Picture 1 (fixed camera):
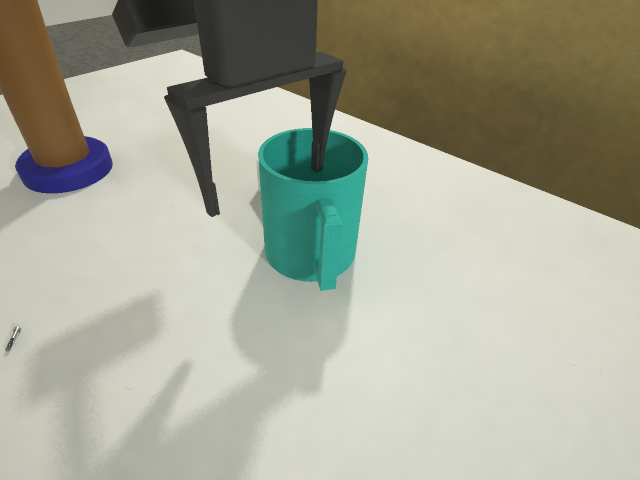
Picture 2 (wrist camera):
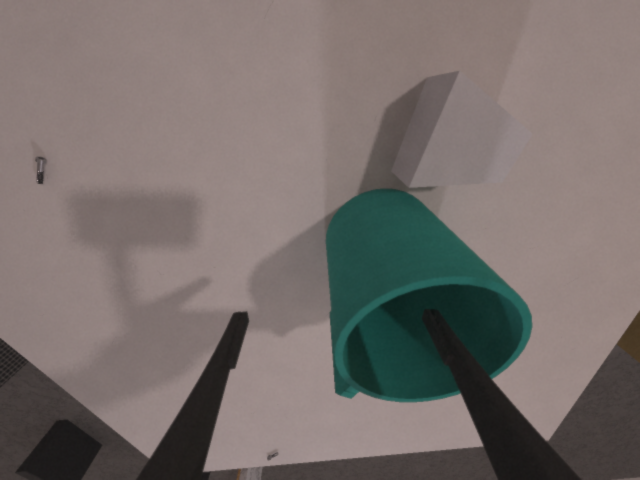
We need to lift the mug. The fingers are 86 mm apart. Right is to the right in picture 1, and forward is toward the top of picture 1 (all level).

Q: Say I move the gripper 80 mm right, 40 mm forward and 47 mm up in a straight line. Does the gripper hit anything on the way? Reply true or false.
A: true
